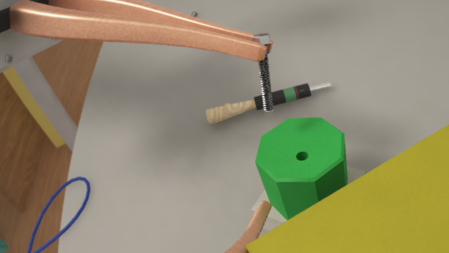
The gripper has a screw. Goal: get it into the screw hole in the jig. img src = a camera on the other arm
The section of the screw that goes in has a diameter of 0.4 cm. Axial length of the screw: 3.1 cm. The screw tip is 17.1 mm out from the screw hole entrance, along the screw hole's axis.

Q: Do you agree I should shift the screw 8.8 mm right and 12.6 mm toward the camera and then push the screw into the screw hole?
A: No. Swing the screw's upper end 7.0° left and 15.9° toward the camera, pivoting on its tip. Then make that move, and push it straight in.
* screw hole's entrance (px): (302, 156)
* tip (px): (268, 110)
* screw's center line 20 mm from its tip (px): (263, 62)
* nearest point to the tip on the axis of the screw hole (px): (295, 125)
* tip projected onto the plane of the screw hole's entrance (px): (276, 140)
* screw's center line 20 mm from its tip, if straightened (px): (257, 69)
